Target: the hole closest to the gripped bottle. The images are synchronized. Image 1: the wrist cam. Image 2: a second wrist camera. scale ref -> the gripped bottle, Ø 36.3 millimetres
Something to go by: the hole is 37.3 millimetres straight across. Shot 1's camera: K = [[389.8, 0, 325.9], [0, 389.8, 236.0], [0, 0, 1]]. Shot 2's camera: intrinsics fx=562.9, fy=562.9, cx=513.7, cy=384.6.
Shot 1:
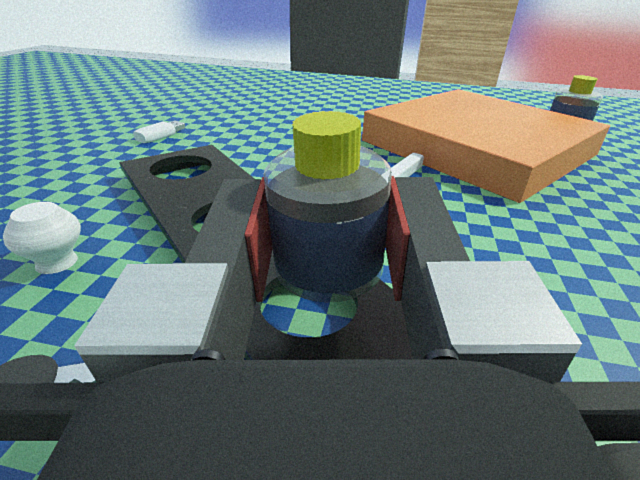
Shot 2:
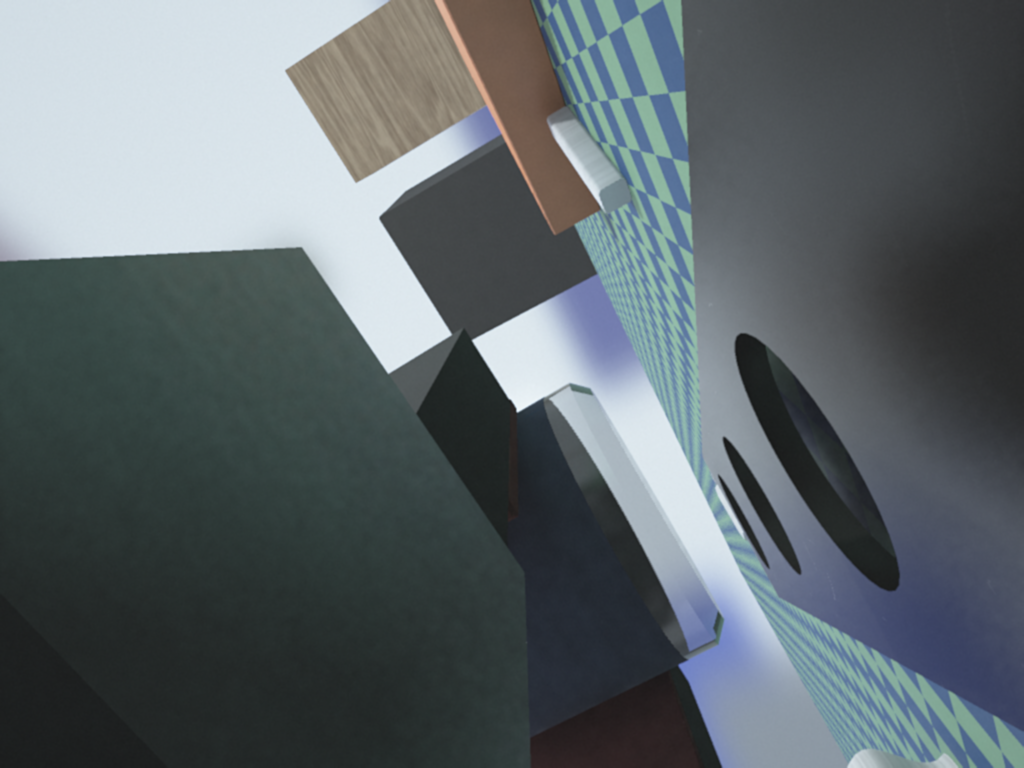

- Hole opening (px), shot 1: [309, 299]
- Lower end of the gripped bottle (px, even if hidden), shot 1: [329, 267]
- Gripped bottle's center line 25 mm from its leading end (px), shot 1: [328, 204]
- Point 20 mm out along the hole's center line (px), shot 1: [309, 257]
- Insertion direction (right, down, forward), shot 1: [-0.04, 0.83, 0.55]
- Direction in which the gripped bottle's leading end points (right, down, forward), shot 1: [0.02, 0.81, 0.59]
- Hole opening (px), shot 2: [804, 455]
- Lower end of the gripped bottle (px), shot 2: [653, 496]
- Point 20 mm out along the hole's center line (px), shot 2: [668, 515]
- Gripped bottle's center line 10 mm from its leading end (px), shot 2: [586, 532]
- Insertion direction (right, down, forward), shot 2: [0.88, -0.45, -0.16]
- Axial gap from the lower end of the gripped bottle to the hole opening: 20.3 mm
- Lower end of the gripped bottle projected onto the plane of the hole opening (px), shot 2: [806, 427]
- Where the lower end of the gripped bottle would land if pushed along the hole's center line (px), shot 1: [327, 311]

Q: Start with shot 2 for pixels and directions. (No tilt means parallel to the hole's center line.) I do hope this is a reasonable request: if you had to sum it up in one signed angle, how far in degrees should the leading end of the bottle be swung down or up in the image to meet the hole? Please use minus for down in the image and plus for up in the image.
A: -4°

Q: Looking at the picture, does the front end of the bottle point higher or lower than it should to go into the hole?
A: higher

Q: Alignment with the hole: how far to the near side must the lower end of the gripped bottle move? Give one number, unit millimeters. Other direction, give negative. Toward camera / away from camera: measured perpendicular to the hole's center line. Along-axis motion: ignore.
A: -8.5

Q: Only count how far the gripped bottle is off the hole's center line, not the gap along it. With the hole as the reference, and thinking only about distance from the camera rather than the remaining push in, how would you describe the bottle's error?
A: Closer to the camera than the target

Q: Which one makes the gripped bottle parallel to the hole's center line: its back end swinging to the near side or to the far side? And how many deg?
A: Far side, 1°

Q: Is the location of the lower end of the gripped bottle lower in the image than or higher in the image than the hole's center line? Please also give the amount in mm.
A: Higher, 3.0 mm
